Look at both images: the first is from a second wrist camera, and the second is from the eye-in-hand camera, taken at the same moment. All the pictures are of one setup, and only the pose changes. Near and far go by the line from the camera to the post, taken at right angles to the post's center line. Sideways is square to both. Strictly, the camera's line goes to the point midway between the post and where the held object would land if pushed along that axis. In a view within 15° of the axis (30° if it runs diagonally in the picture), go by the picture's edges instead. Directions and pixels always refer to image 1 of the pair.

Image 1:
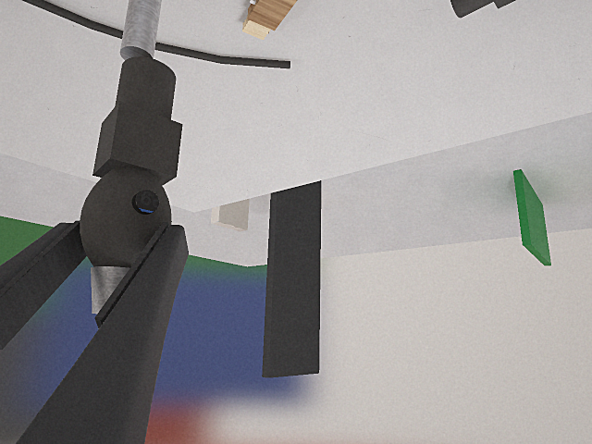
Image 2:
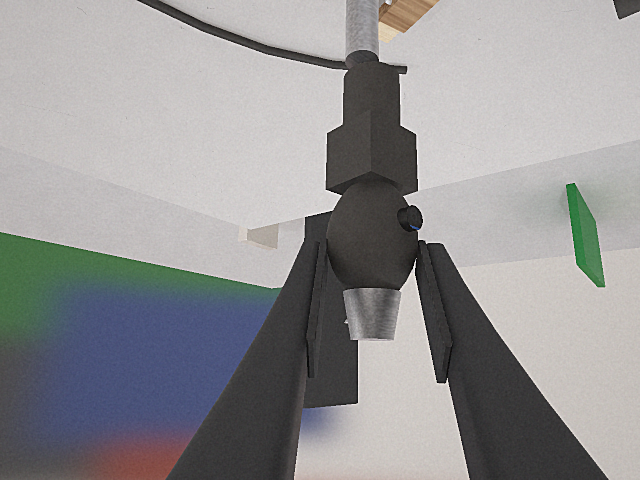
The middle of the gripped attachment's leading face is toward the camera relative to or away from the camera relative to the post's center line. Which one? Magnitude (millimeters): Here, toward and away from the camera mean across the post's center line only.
Away, 2 mm
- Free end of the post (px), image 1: [136, 56]
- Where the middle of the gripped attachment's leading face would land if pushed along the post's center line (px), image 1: [150, 64]

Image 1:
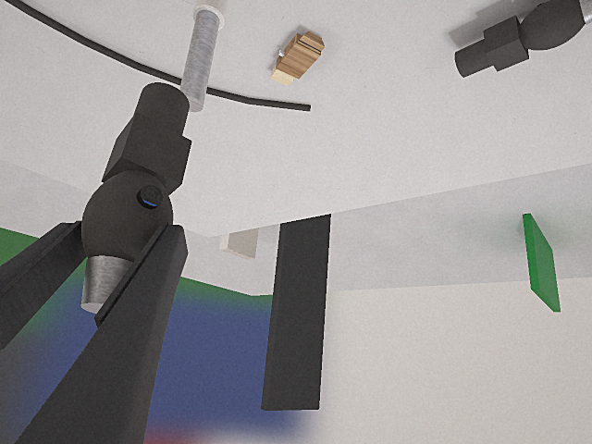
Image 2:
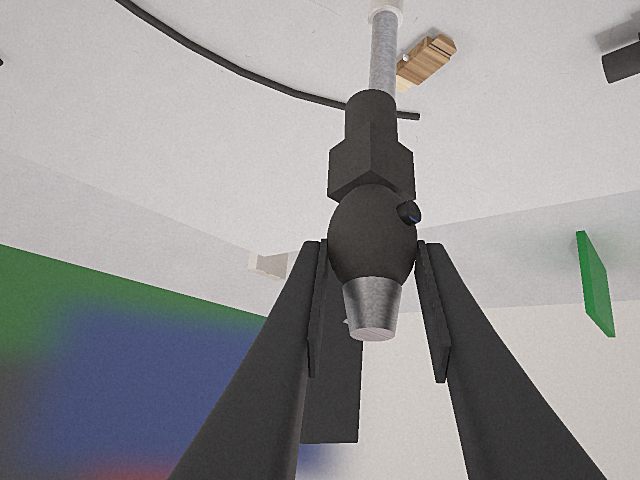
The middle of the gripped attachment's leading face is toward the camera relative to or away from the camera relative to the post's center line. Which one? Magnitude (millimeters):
Toward, 9 mm
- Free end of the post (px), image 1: [190, 104]
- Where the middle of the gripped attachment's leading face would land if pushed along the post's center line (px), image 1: [169, 83]

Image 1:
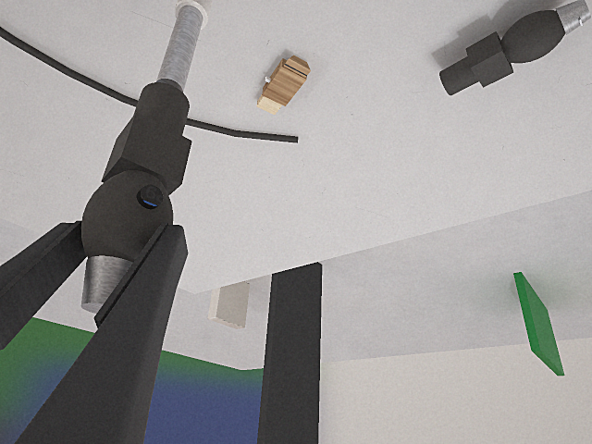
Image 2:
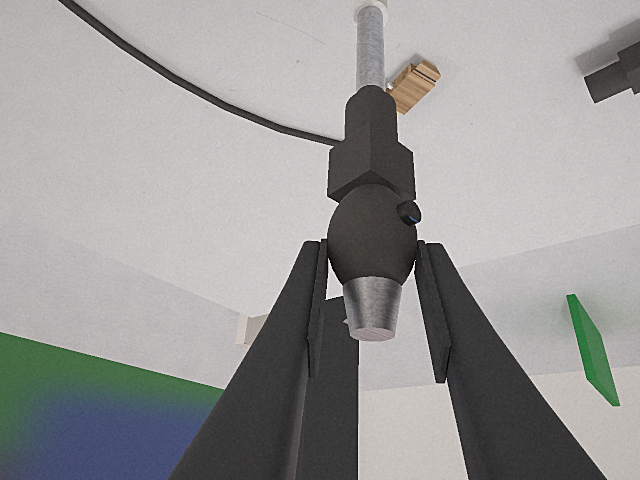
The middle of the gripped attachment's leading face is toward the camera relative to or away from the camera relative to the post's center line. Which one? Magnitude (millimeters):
0 mm
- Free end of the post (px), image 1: [169, 89]
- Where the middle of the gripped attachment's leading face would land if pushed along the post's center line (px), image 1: [169, 89]

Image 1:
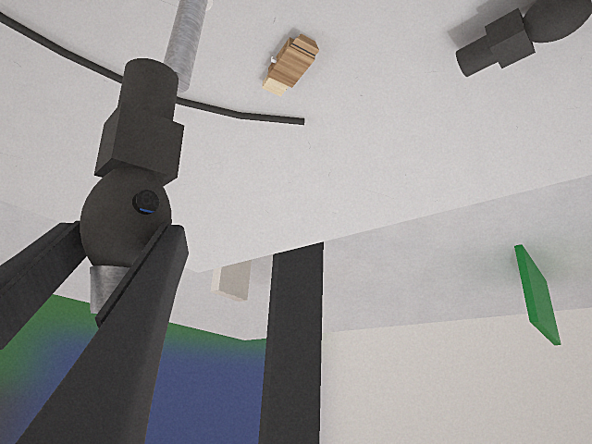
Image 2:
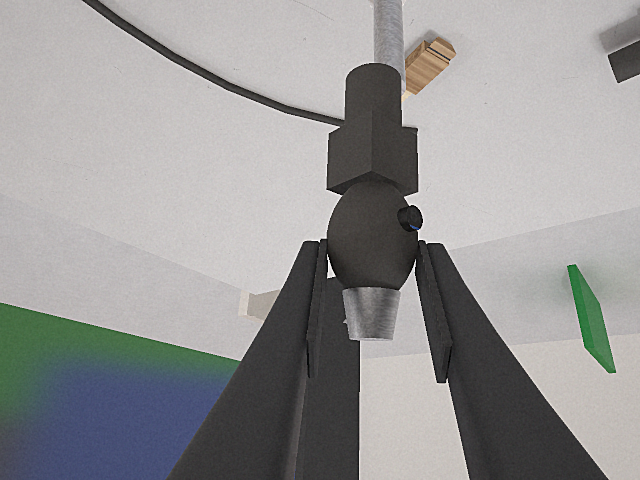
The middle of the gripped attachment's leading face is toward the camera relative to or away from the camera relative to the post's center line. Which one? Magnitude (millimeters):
Toward, 2 mm
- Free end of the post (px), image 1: [174, 82]
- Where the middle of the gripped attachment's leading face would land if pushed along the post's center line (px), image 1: [153, 71]

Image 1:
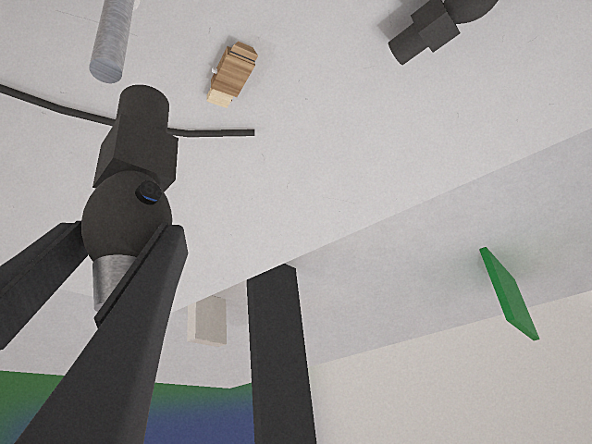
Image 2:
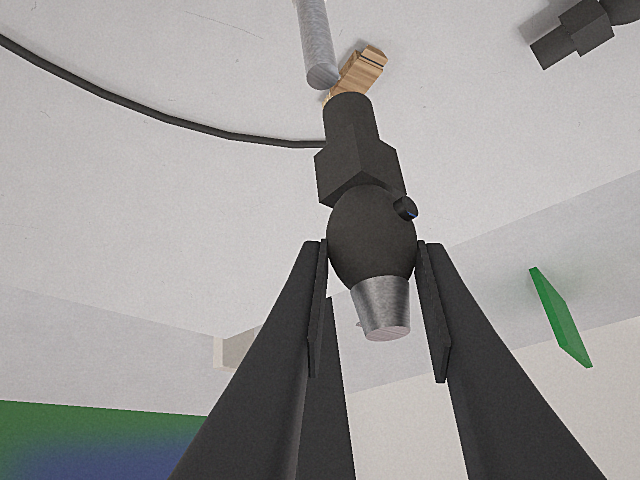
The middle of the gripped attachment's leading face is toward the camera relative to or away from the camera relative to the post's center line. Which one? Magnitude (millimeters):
Away, 9 mm
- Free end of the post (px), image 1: [105, 71]
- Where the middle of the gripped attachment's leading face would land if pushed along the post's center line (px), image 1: [145, 102]
